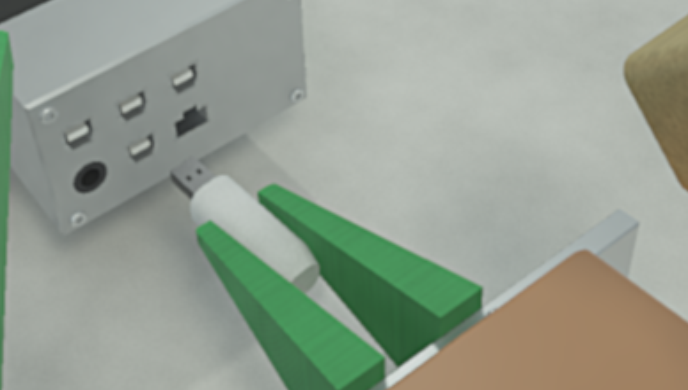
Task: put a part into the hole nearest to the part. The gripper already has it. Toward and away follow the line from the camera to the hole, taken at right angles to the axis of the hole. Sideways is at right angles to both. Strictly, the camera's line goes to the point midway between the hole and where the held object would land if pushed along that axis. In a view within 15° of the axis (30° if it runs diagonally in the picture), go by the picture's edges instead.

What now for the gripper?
Tilt the part's back end 3° left and 5° towards the camera, pivoting on its tip. Move the part 0.3 cm right and 0.2 cm towards the camera. Then push it straight in.
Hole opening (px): (133,106)
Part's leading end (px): (182,171)
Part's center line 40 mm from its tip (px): (280,262)
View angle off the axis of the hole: 47°
